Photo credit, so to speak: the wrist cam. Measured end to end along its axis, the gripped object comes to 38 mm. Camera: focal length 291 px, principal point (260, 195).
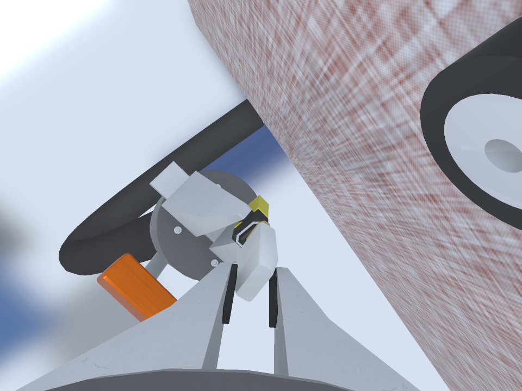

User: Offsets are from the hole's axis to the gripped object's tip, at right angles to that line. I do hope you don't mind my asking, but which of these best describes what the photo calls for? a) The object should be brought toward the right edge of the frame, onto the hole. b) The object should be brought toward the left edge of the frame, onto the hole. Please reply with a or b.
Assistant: b
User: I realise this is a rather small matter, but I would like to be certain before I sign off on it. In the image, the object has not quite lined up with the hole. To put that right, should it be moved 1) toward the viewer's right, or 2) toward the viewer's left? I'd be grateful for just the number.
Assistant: 2
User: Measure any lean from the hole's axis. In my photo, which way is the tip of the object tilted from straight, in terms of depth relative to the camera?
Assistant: Away from the camera
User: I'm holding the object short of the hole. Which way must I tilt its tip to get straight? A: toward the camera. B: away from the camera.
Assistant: A
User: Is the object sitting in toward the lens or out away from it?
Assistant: in
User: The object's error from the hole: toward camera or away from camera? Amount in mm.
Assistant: Toward camera, 3.8 mm.
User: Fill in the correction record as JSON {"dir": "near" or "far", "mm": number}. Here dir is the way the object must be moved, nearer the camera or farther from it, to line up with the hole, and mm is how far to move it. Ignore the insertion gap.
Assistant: {"dir": "far", "mm": 3.8}
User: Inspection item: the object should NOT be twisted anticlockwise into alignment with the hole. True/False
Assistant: True
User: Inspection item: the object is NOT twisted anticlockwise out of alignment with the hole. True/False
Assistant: False
